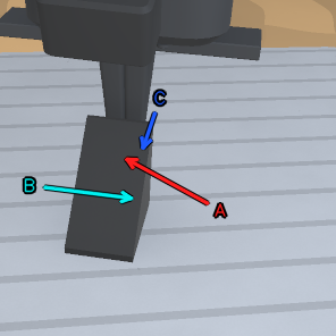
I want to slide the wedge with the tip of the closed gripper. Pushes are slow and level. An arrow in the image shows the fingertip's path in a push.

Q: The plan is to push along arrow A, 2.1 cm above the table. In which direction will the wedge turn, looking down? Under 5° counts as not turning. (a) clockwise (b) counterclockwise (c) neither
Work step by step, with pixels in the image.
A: The push goes from (207, 203) to (126, 159).
In the image, it goes mostly left.
The center of mass is at (112, 191). Projected to the push's height, it's at (112, 179).
The push's line passes above the center of mass.
Pushing left, above the center of mass, turns it counterclockwise.
Answer: b
